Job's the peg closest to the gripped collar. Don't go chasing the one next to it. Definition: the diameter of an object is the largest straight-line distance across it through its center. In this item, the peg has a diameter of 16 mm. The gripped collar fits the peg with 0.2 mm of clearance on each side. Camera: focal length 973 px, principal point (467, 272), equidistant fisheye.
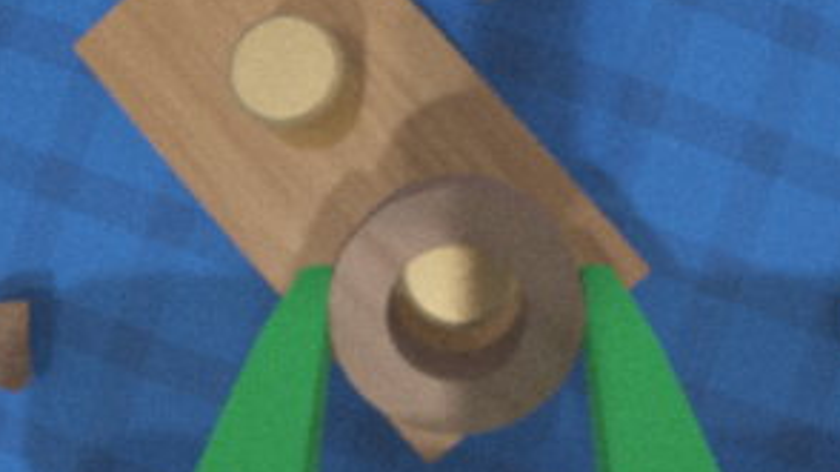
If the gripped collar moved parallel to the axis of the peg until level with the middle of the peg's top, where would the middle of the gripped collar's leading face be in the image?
(458, 289)
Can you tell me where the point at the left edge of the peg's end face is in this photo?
(406, 268)
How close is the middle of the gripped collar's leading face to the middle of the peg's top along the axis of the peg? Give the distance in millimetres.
Can't tell exactly when looking along the axis: about 0 to 11 mm. A side view would settle it.
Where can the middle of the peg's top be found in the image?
(459, 268)
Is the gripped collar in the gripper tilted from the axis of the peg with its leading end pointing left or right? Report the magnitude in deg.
1.0° right
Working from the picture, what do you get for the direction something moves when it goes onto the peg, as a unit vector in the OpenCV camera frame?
[-0.01, 0.00, 1.00]
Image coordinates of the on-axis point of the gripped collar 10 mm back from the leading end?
(456, 312)
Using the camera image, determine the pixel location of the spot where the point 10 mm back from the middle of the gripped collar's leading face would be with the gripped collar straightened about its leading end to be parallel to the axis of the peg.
(458, 292)
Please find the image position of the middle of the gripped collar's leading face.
(458, 290)
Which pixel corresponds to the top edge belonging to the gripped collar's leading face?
(457, 173)
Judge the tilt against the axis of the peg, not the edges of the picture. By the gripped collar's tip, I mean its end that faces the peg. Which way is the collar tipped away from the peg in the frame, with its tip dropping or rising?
rising
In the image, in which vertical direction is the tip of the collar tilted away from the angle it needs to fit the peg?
Up
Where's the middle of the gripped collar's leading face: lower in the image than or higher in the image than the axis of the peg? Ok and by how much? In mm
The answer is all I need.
3 mm lower
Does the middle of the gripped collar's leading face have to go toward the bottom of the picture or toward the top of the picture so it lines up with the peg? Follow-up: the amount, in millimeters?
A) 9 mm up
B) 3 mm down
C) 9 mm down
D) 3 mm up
D
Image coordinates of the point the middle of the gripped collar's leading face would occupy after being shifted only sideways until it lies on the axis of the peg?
(459, 268)
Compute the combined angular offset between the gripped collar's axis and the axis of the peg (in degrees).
14.1
